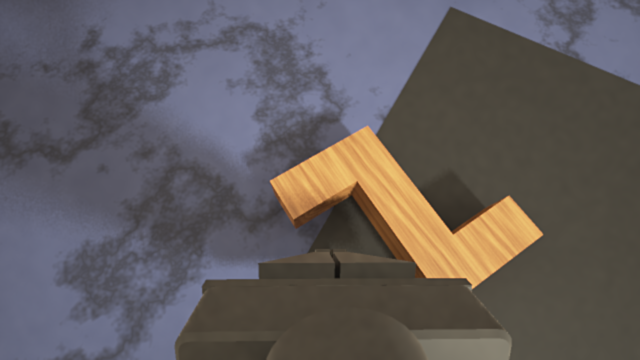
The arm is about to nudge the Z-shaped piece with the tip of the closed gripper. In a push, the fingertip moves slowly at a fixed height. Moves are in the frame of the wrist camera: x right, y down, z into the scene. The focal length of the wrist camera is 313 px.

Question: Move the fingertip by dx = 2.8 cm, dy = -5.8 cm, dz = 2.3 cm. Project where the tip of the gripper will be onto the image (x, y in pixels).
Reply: [375, 151]

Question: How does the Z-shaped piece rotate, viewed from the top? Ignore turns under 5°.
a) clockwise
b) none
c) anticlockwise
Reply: a

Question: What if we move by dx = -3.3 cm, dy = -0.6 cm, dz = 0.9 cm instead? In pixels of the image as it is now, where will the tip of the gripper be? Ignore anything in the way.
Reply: [272, 241]

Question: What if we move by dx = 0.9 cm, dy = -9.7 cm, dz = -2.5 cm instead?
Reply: [352, 56]
